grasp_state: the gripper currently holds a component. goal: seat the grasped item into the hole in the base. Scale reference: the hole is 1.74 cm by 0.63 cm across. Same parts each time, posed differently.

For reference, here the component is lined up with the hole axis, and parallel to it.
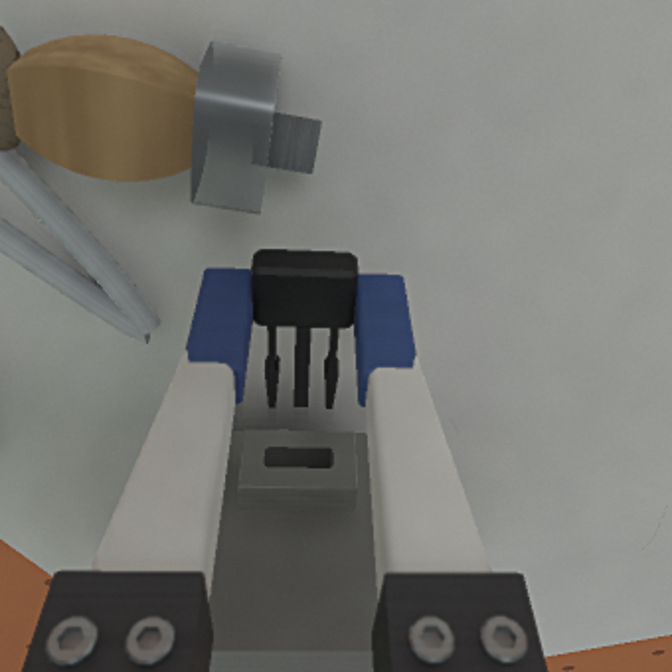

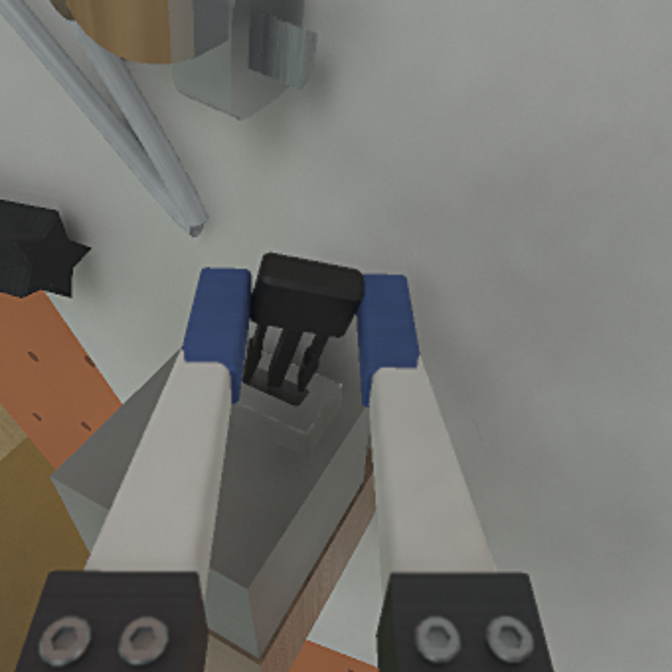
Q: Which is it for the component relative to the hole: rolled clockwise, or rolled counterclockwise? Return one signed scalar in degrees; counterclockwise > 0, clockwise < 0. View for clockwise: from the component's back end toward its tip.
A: +29

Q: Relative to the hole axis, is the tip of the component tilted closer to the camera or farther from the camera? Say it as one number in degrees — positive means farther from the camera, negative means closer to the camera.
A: +11

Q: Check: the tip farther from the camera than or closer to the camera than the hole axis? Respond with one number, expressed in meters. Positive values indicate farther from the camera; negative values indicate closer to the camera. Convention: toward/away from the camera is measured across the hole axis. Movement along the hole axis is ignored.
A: -0.0048
